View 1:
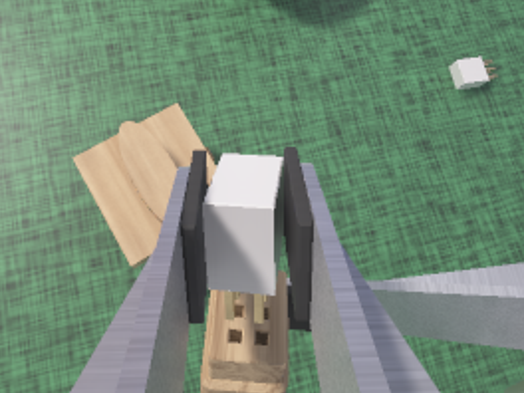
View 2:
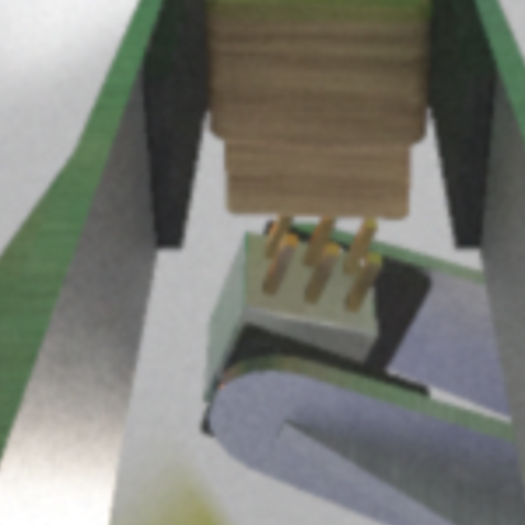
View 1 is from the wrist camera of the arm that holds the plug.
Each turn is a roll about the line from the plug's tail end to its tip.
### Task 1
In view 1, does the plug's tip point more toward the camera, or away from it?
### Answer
away
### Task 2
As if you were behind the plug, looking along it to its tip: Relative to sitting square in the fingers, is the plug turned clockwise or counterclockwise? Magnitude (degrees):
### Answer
10° clockwise
